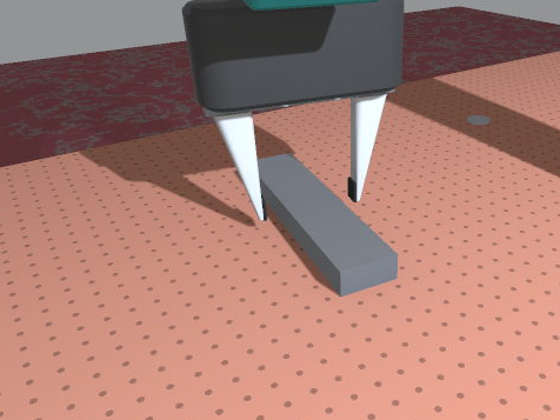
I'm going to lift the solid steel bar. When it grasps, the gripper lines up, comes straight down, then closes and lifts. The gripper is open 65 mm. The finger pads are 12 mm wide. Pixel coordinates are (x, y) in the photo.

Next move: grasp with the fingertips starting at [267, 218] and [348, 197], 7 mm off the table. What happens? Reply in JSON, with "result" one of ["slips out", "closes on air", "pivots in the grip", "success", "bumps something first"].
{"result": "success"}
